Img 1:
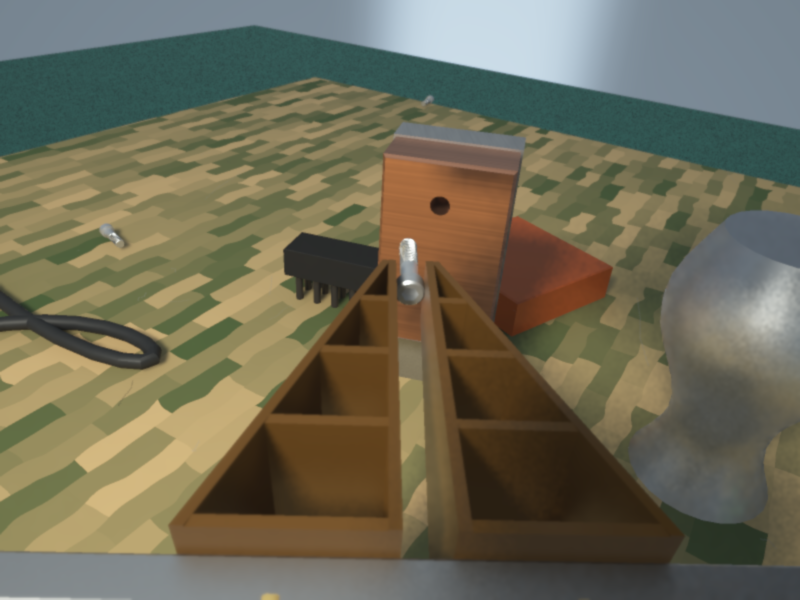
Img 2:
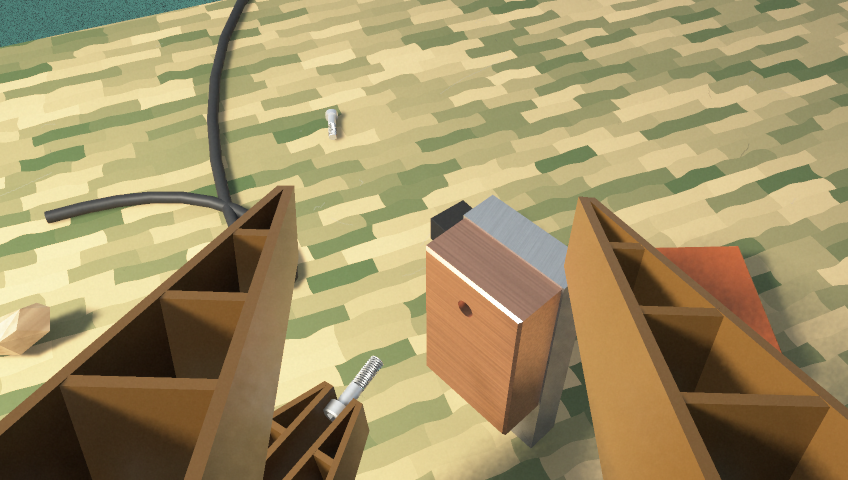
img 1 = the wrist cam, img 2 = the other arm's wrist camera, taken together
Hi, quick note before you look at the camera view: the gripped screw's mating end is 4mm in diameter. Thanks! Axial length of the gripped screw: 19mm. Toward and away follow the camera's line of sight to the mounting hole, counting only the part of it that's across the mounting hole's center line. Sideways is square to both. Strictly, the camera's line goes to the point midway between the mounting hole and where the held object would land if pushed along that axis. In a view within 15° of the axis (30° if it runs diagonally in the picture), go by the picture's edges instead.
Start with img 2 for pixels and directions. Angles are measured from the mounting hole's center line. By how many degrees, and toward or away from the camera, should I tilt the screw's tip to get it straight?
2 degrees, toward the camera.
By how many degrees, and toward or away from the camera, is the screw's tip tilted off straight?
2 degrees, away from the camera.
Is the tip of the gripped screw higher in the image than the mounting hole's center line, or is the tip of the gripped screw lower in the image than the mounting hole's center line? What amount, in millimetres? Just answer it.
3.4 mm higher
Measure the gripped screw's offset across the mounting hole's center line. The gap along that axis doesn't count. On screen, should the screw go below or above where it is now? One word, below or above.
below
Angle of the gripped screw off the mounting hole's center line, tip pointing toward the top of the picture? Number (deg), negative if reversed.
14
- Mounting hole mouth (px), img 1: (439, 205)
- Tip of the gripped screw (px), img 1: (408, 245)
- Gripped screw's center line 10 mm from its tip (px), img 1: (409, 270)
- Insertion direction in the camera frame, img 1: [0.22, -0.52, 0.83]
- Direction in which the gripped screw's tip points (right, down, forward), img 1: [-0.01, -0.60, 0.80]
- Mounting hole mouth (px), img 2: (465, 309)
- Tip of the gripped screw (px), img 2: (377, 360)
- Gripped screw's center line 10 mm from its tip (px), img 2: (354, 390)
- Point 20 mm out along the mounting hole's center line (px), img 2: (411, 350)
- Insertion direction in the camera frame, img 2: [0.73, -0.51, 0.46]
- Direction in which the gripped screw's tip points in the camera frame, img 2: [0.55, -0.67, 0.50]
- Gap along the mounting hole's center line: 29.3 mm
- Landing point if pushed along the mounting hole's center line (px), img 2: (458, 298)
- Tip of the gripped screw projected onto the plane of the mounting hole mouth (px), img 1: (430, 197)
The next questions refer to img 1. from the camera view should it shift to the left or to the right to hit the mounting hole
to the right
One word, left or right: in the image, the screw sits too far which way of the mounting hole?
left
